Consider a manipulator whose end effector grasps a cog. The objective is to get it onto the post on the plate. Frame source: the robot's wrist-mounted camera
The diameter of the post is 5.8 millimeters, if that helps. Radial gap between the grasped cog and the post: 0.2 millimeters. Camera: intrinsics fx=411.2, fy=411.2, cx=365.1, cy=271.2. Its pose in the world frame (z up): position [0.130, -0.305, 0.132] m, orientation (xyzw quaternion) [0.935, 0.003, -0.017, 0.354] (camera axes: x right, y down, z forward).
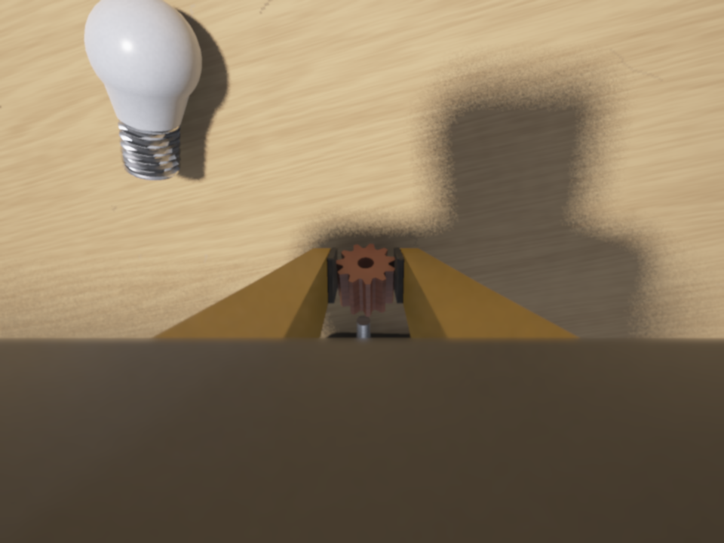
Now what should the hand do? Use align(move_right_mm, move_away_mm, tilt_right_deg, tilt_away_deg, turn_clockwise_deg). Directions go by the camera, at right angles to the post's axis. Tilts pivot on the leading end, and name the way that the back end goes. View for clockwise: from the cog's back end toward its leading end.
align(-1.3, -2.7, 0, 3, 0)

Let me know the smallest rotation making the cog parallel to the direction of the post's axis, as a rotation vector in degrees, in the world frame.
[-3, 0, 0]

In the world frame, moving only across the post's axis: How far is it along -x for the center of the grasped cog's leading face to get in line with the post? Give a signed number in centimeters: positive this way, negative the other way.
0.11

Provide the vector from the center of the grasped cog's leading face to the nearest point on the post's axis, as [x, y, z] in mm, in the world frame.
[-1.1, 0.0, 2.8]
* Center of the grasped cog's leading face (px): x=366, y=295
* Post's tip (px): x=363, y=320
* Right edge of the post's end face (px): x=370, y=320
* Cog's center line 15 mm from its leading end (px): x=365, y=268
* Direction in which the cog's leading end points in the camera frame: [0.01, 0.72, 0.70]
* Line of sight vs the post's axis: 42°
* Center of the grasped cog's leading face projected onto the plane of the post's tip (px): x=366, y=315
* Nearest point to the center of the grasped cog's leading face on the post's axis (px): x=363, y=300
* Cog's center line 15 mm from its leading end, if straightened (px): x=366, y=267
